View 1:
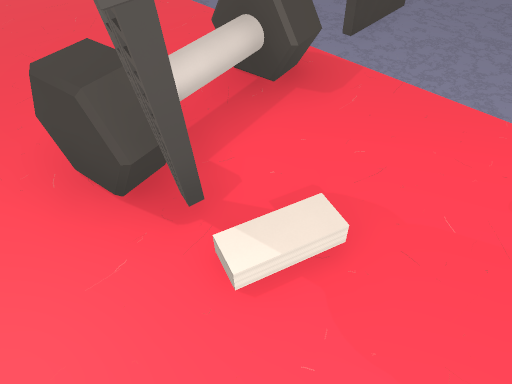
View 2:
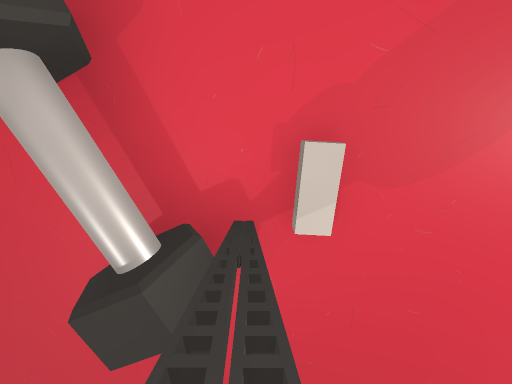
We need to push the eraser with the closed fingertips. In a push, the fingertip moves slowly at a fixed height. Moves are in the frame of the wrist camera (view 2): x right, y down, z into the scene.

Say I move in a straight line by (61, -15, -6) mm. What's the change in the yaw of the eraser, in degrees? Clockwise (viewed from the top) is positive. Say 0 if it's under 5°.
-59

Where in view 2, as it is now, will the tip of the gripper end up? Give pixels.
(344, 201)

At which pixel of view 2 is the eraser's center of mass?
(316, 188)

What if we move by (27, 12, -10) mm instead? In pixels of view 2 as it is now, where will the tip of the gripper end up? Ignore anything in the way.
(289, 249)

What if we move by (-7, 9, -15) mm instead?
(229, 246)
